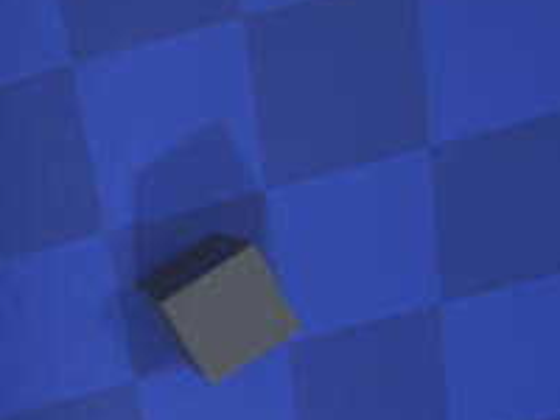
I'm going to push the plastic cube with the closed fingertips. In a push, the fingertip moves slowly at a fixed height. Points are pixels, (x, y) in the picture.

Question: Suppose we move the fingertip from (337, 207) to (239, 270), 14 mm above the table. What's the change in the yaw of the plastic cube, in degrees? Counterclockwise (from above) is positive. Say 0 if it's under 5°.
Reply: 31
